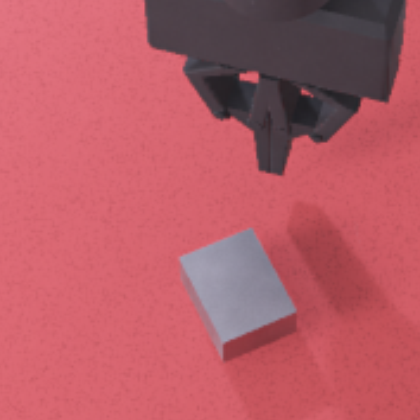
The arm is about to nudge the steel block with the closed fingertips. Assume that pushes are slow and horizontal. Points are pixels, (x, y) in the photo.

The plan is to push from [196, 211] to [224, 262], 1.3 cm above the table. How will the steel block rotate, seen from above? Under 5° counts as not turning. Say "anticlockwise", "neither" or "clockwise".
neither

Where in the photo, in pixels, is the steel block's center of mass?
[237, 294]

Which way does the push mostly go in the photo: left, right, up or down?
down
